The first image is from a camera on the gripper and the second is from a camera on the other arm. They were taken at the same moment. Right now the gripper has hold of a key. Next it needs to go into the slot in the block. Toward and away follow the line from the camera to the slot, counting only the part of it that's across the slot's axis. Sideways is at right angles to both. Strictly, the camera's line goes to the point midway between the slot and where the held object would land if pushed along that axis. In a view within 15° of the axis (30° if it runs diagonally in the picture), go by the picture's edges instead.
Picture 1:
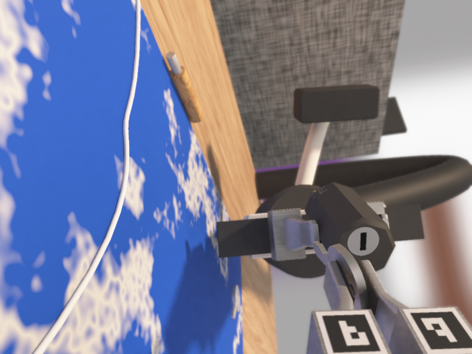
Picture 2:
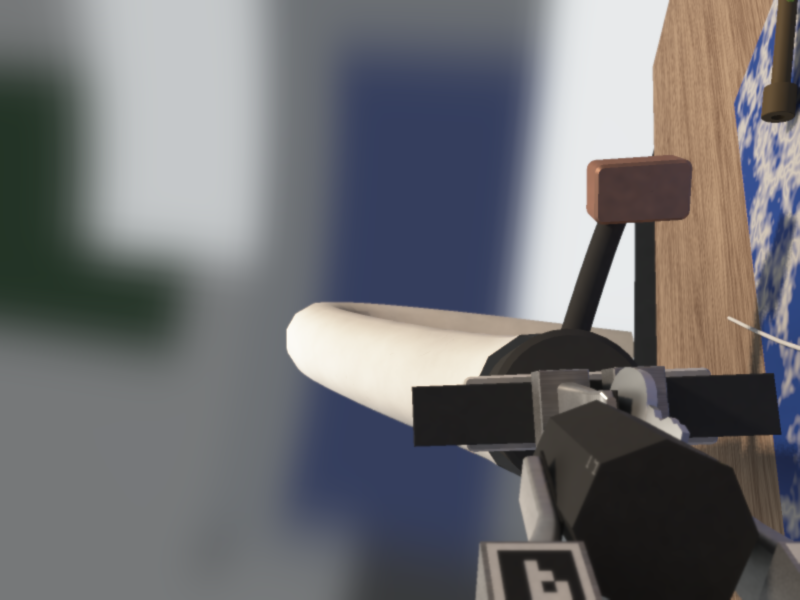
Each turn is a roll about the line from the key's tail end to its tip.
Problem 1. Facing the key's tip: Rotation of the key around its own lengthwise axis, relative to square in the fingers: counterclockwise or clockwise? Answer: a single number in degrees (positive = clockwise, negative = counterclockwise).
14
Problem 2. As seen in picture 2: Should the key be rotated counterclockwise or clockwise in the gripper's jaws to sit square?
counterclockwise
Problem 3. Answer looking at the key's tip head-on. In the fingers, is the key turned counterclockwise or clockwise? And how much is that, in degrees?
clockwise, 14 degrees
